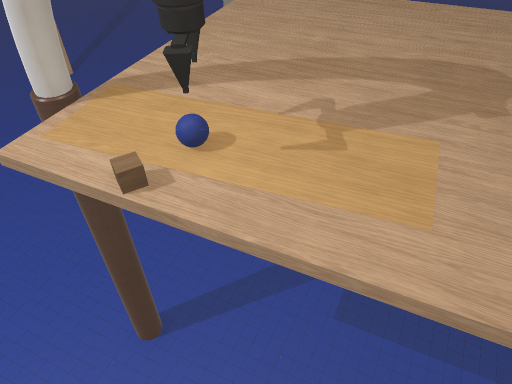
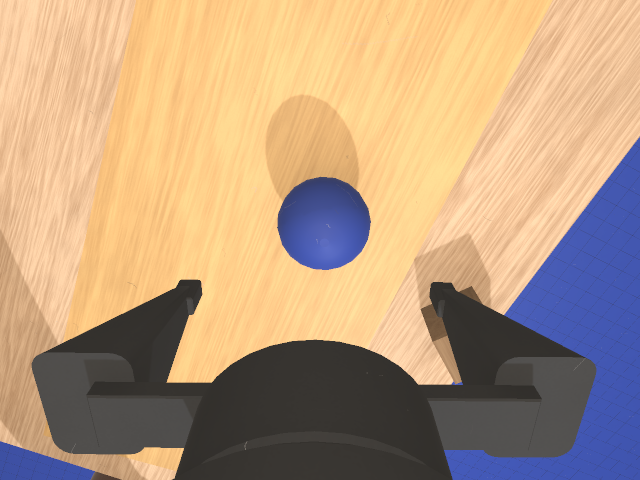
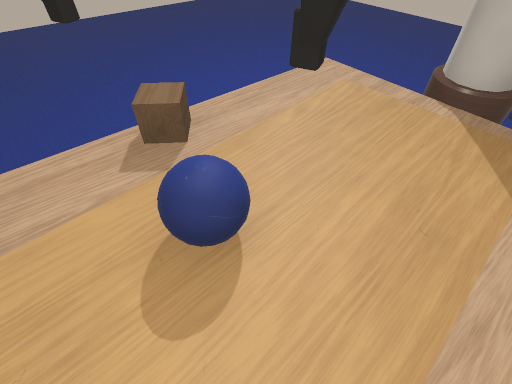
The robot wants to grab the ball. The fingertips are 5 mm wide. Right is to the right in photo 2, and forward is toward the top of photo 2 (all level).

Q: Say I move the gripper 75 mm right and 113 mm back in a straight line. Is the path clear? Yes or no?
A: Yes
